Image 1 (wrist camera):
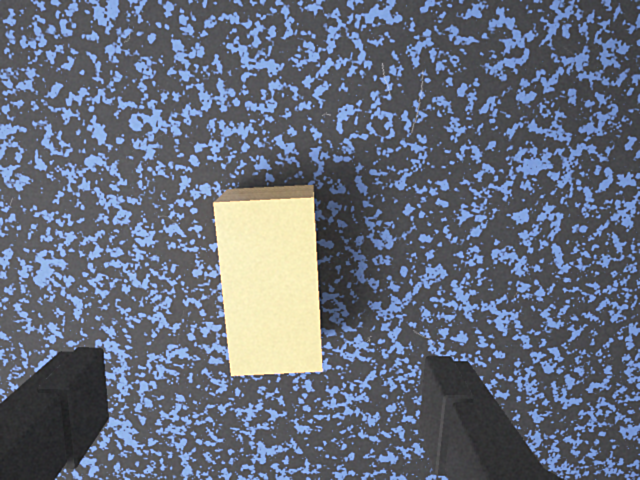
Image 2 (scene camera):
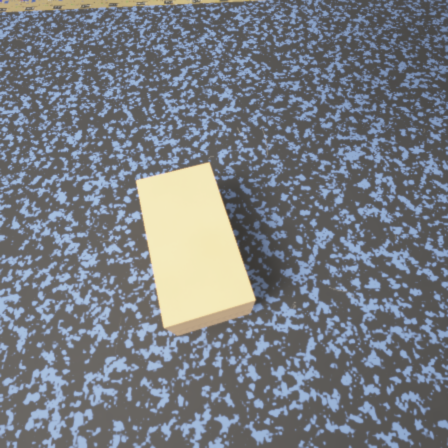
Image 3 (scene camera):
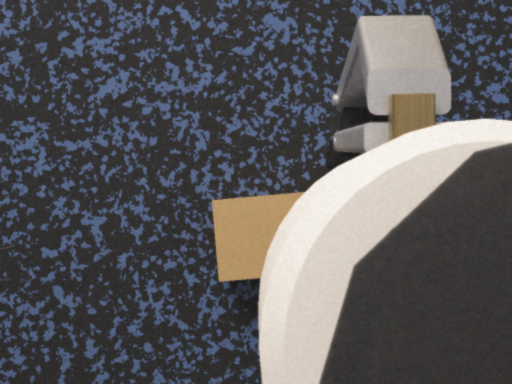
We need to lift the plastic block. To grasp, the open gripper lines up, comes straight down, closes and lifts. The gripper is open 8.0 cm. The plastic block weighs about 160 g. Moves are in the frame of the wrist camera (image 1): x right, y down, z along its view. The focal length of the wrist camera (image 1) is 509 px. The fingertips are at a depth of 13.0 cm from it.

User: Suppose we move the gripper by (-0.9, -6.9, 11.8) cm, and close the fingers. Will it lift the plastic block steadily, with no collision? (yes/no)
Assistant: no
